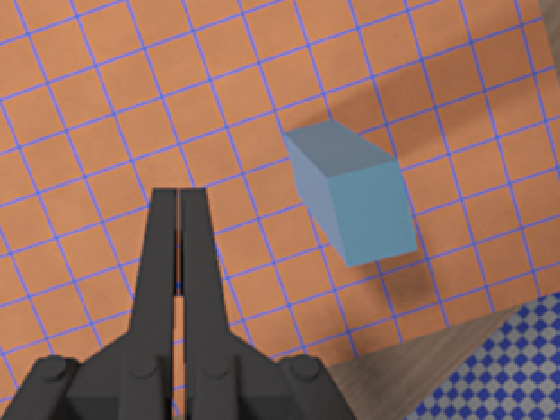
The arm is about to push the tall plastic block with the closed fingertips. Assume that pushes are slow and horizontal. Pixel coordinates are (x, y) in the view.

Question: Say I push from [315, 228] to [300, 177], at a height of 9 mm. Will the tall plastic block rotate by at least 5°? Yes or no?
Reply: Yes
